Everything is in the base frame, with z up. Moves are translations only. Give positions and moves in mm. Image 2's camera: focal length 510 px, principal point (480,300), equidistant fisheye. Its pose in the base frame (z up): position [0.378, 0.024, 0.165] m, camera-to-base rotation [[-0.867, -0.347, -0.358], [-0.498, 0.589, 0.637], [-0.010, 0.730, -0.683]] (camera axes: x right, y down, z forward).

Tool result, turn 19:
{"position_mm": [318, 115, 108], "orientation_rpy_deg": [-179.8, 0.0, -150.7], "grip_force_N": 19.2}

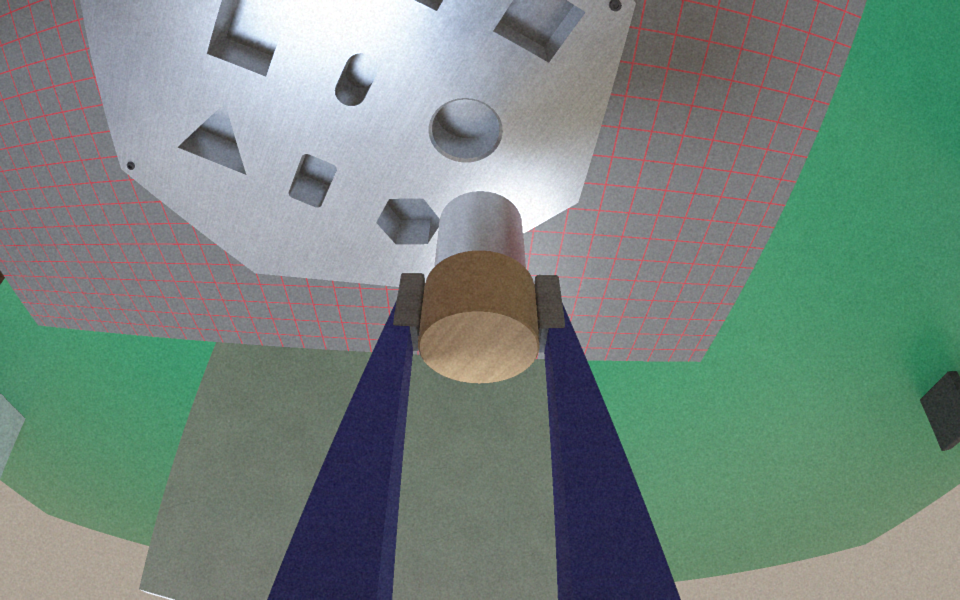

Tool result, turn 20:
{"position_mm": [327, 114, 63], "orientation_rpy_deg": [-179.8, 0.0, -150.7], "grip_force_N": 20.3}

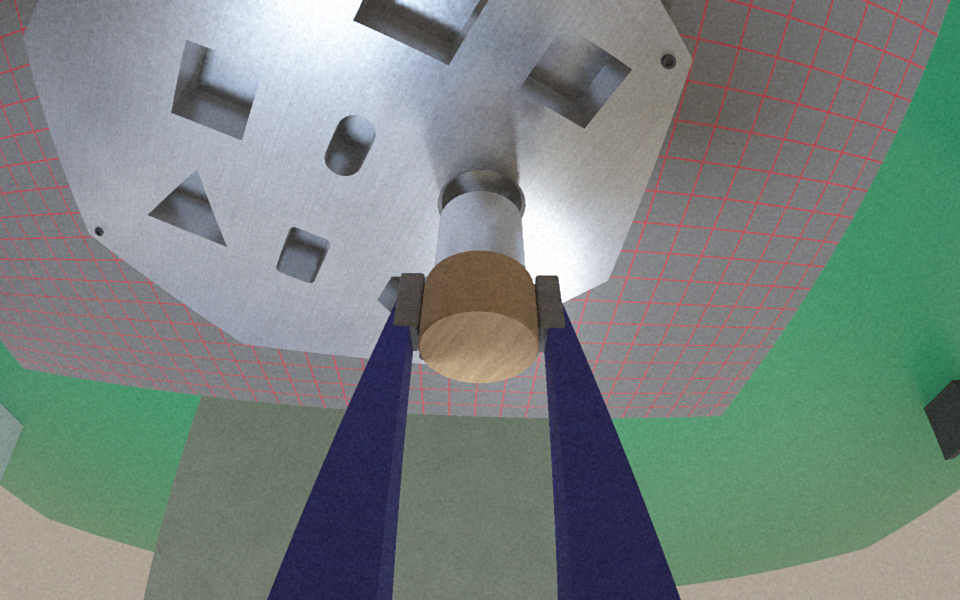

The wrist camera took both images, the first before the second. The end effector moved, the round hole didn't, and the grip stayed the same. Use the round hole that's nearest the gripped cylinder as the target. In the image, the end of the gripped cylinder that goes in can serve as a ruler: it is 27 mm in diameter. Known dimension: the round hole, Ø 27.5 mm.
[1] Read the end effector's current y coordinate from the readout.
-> 114 mm
